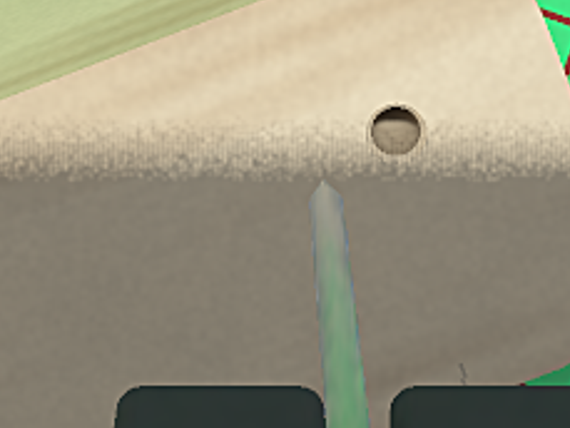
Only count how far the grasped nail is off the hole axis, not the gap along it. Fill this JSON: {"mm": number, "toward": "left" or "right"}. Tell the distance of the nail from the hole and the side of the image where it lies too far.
{"mm": 5.0, "toward": "left"}

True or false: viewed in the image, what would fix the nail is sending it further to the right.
True

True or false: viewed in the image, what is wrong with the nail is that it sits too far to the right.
False
